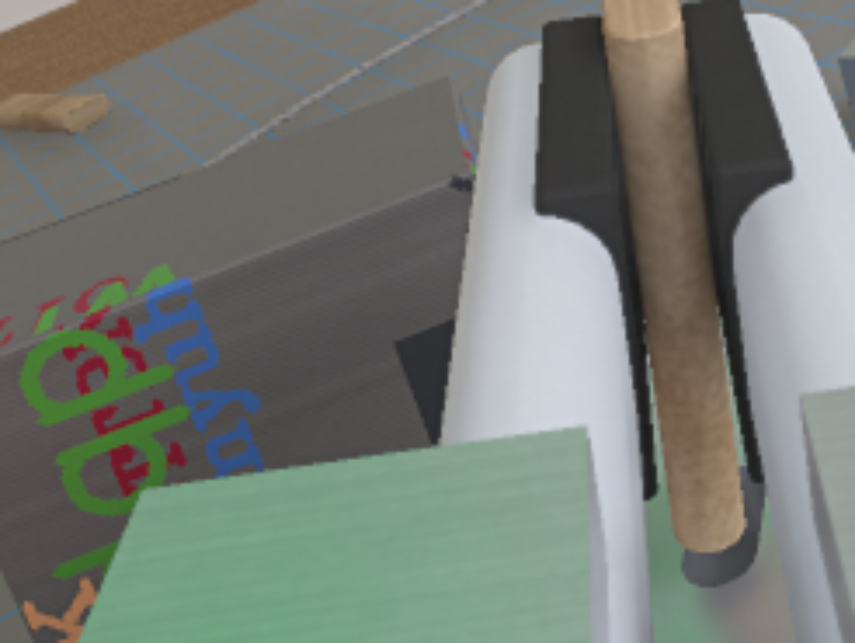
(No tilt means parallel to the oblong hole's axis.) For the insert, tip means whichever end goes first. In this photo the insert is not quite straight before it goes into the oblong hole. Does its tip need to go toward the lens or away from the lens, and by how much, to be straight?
Toward the lens, 4°

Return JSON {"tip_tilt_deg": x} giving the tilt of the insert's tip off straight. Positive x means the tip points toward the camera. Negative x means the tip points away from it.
{"tip_tilt_deg": -4}

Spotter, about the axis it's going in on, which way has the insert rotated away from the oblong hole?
Counterclockwise

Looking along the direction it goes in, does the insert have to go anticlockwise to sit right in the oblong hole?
No

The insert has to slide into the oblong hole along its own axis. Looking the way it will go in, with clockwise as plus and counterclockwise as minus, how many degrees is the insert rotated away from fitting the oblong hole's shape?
-14°

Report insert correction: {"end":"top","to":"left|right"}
{"end":"top","to":"left"}

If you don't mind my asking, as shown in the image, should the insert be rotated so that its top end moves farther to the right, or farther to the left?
Its top end should move 10° farther to the left.

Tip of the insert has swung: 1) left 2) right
1

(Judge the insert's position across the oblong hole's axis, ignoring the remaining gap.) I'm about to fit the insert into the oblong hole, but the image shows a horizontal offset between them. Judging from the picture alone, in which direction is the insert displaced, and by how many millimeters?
Left, 1 mm.
